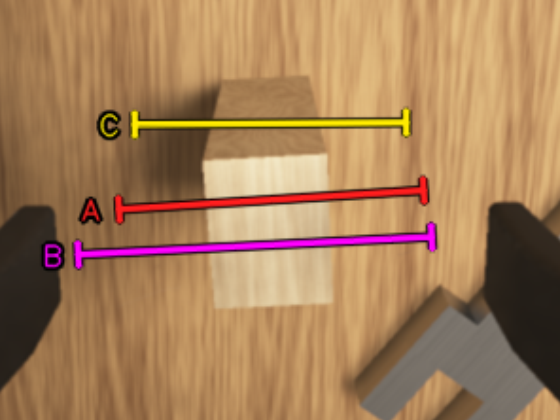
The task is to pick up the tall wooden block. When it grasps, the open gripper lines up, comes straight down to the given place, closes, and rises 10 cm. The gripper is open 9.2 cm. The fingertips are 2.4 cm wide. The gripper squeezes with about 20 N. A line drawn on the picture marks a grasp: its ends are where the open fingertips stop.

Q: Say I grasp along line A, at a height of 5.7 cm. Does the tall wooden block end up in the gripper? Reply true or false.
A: true
